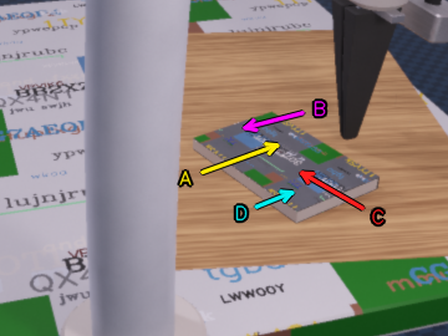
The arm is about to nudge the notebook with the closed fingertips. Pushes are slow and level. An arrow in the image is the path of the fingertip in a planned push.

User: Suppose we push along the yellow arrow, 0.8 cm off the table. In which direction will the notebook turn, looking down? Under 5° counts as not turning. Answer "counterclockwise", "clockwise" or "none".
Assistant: clockwise

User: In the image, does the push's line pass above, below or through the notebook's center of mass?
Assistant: Above it

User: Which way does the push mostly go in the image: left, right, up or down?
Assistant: right
